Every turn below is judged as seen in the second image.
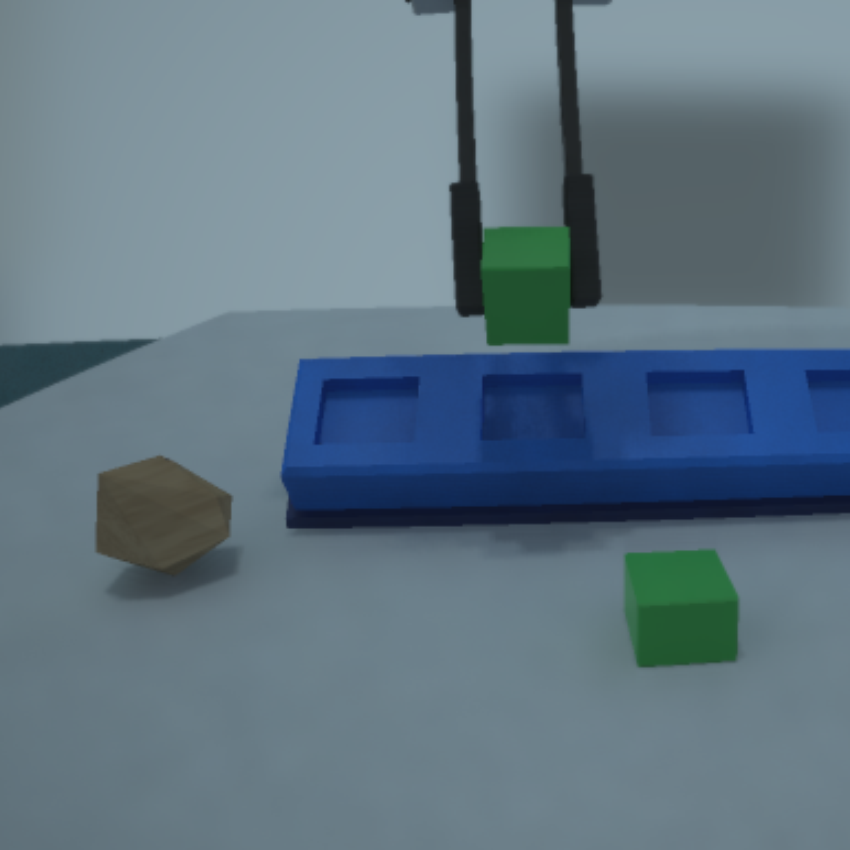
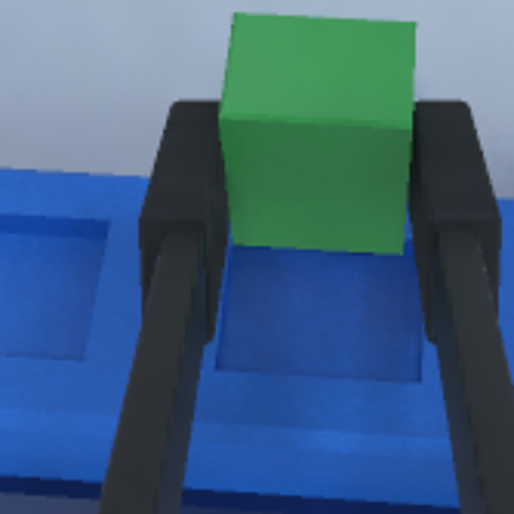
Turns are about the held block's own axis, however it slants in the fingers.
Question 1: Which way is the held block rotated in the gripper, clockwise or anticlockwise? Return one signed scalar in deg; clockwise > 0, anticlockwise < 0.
+4
